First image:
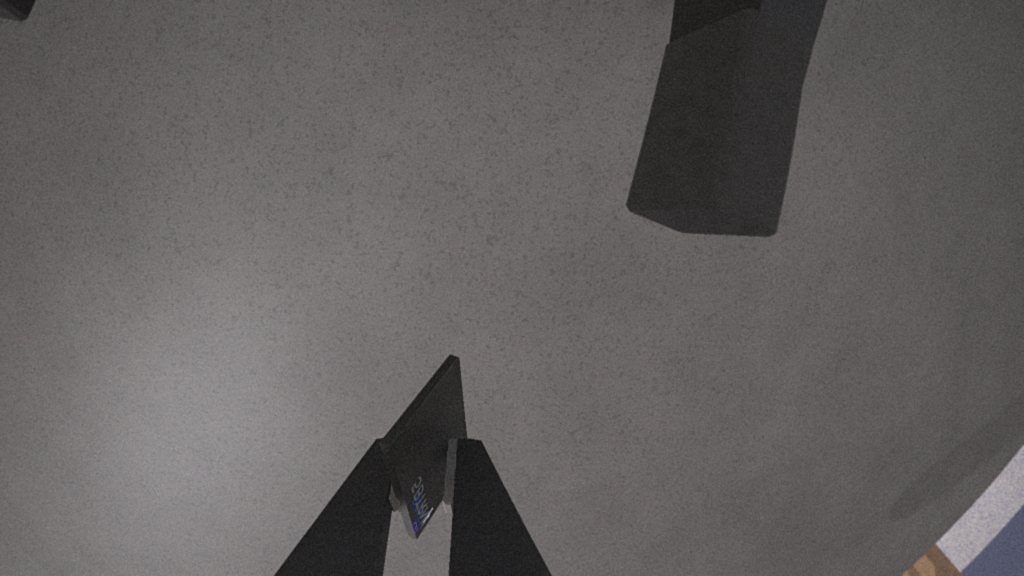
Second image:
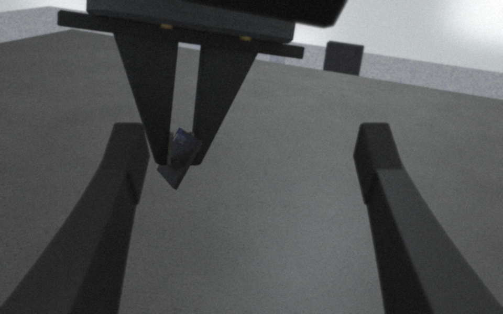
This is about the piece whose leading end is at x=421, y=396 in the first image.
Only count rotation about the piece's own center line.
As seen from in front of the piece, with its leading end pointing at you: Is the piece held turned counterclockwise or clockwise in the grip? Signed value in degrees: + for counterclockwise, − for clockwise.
-25

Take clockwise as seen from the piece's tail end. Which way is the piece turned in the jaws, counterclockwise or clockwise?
counterclockwise
